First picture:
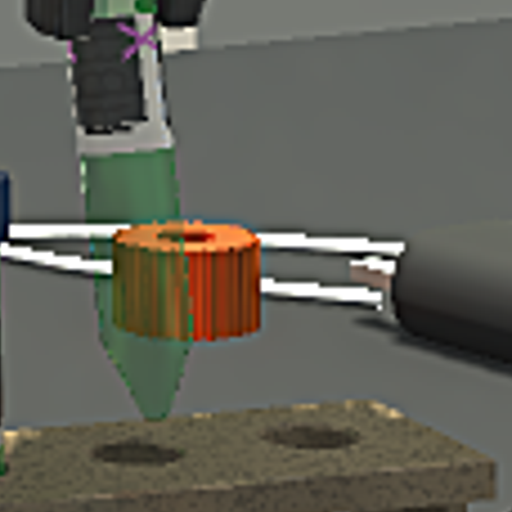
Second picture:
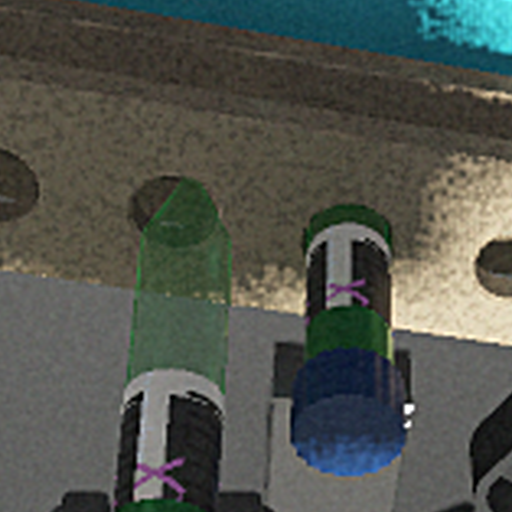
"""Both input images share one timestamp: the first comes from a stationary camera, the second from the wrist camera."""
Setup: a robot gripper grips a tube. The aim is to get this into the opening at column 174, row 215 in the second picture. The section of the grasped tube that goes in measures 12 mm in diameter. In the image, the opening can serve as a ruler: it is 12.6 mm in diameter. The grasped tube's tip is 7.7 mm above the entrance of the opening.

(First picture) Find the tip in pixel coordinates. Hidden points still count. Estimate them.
(156, 418)
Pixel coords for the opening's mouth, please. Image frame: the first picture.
(134, 451)
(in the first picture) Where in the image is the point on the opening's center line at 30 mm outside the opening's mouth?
(133, 236)
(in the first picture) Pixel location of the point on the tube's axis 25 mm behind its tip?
(135, 230)
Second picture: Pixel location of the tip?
(191, 185)
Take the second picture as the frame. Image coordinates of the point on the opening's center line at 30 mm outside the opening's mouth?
(154, 354)
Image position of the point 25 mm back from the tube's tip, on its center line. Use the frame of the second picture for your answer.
(179, 330)
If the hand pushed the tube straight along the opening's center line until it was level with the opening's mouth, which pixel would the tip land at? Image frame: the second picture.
(195, 152)
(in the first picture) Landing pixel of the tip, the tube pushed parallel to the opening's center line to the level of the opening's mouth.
(157, 474)
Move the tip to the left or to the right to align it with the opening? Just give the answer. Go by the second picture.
Left
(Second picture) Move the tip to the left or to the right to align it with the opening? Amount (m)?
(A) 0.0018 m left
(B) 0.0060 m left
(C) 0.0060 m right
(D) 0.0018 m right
A
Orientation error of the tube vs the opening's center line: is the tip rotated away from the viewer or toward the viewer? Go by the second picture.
Toward
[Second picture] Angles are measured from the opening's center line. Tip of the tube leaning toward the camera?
Yes
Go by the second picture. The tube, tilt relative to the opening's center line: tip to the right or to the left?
Left
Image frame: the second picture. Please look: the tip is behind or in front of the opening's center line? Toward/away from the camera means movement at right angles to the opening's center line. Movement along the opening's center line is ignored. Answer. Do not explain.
In front
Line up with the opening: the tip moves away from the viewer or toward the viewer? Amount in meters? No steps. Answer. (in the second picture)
Away, 0.0111 m
